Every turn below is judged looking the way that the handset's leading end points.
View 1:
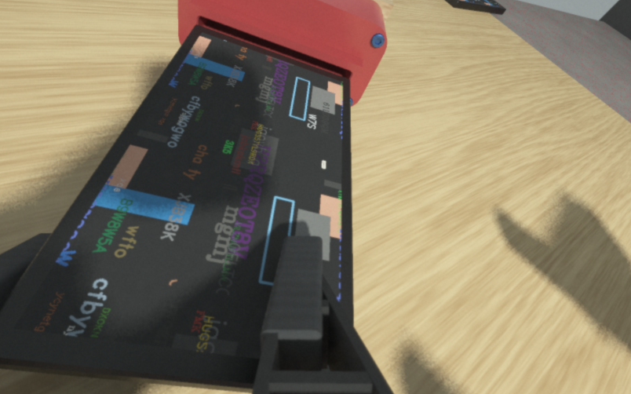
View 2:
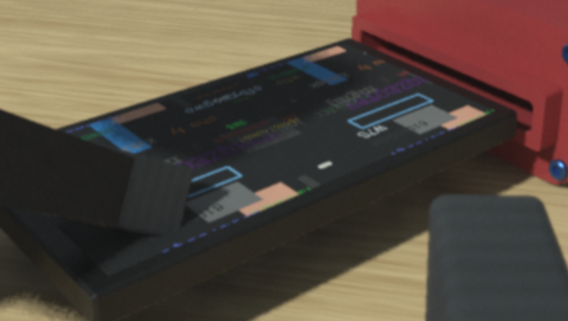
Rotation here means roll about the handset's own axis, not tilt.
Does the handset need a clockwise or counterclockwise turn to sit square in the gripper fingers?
Counterclockwise

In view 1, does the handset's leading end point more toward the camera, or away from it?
Away
